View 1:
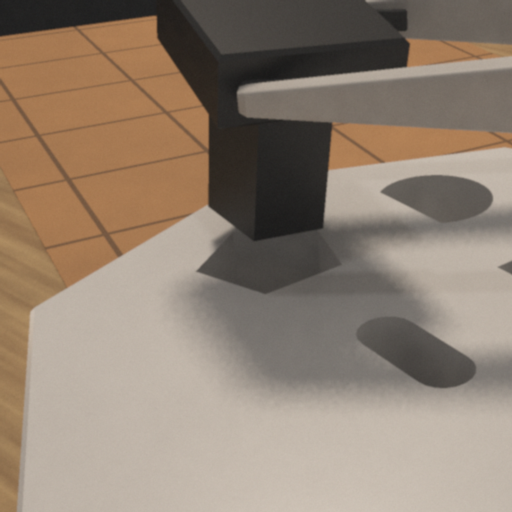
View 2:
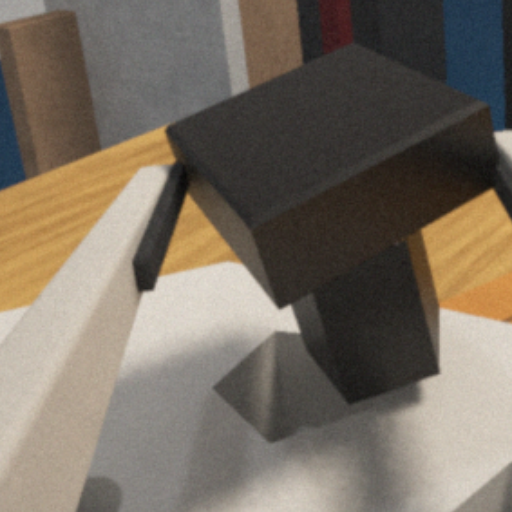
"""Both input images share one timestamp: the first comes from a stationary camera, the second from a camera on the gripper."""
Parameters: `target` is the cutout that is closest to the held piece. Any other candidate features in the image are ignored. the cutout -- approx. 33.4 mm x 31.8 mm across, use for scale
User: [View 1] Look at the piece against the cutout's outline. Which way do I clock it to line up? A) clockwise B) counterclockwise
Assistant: B
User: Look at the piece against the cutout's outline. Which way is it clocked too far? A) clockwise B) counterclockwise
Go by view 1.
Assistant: A
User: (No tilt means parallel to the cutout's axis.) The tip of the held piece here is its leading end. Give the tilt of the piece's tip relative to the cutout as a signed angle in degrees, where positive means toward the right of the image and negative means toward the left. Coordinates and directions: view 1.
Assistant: -6.8°
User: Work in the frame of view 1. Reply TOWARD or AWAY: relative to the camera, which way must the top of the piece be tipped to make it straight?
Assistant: AWAY
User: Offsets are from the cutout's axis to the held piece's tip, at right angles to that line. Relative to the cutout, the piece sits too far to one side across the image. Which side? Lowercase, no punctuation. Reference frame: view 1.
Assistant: right
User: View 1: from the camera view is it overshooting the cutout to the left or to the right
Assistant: to the right
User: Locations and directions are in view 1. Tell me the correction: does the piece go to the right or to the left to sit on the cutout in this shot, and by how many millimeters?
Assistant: To the left, 1.1 millimeters
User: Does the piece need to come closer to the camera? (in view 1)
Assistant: Yes.
